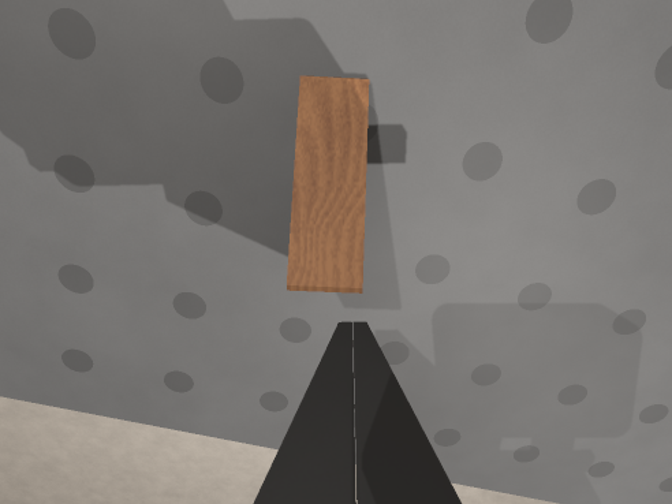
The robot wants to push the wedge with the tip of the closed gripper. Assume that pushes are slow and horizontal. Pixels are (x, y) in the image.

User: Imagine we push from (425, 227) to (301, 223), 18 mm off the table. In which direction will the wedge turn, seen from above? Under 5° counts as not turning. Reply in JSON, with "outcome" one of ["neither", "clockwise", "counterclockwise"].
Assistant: {"outcome": "clockwise"}
